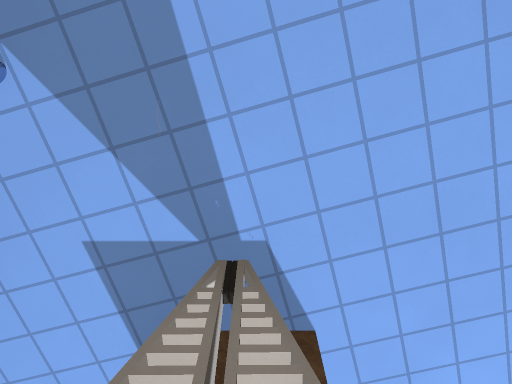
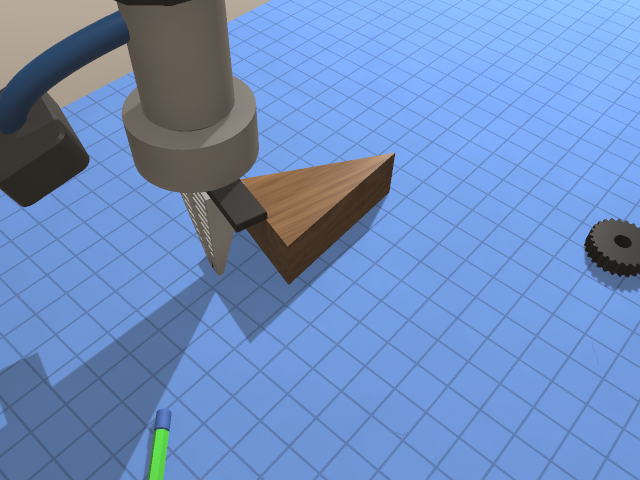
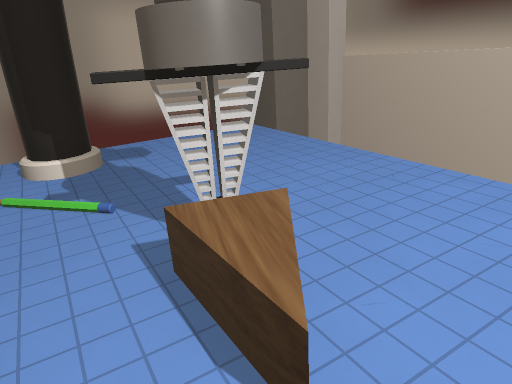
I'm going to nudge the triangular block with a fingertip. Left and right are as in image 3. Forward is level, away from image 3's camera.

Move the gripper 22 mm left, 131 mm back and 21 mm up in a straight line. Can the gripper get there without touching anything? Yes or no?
No
